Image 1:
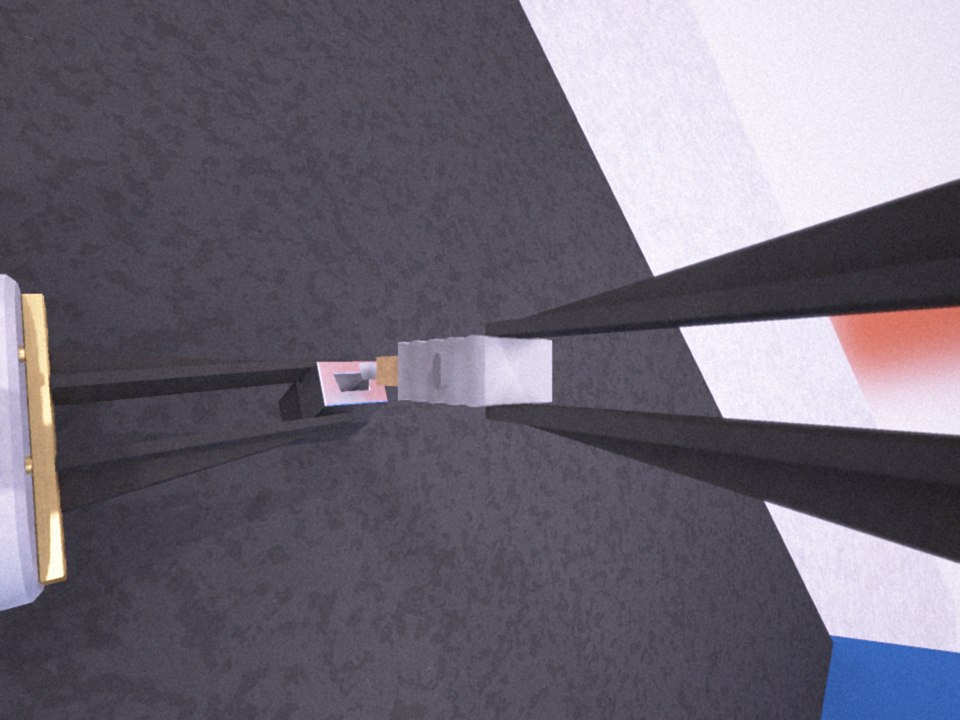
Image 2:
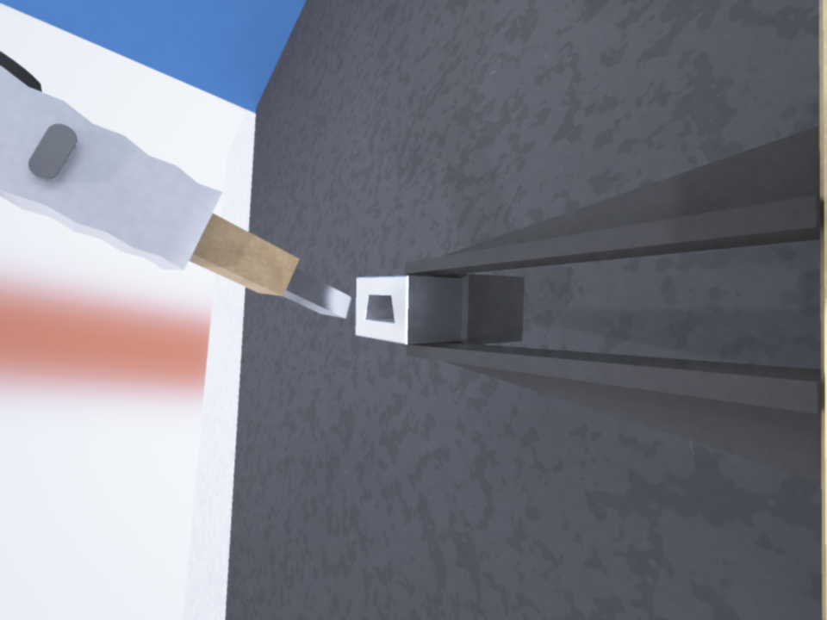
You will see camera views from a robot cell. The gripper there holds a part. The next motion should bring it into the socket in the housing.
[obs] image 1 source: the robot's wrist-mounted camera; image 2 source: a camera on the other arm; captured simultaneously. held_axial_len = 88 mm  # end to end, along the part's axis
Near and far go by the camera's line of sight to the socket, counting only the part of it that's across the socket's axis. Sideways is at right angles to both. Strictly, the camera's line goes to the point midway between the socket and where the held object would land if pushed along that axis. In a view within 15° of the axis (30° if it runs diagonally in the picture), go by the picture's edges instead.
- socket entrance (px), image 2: (378, 308)
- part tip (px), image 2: (338, 306)
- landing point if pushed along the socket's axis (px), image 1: (363, 382)
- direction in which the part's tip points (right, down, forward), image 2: [0.71, 0.39, 0.59]
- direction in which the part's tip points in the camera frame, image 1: [-0.61, 0.01, 0.79]
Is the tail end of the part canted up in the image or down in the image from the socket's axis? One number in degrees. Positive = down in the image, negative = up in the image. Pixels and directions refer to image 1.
18
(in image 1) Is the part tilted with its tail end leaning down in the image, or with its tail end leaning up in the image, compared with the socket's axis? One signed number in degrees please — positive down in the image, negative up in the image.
18
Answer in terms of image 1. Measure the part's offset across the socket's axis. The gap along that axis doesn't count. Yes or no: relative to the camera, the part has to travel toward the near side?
Yes
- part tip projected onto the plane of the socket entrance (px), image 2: (371, 306)
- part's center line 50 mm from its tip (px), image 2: (162, 220)
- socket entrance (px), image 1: (353, 381)
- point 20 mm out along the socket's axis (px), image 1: (373, 362)
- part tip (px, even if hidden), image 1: (374, 371)
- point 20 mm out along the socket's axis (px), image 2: (318, 308)
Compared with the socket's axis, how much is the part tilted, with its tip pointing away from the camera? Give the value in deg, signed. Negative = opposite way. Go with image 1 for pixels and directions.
16
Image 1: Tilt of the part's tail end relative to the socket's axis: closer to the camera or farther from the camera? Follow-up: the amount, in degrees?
closer, 16°
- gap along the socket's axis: 11.7 mm
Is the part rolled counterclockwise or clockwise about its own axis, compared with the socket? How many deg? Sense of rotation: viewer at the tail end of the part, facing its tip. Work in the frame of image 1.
clockwise, 2°
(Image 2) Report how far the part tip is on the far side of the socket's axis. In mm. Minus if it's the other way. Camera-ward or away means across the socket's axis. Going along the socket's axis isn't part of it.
4.2
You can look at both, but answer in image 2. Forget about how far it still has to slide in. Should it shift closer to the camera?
Yes
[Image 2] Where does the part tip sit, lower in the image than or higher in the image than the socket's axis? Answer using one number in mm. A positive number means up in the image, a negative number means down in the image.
0.5
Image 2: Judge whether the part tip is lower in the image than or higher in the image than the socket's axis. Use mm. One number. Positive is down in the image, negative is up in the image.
-0.5
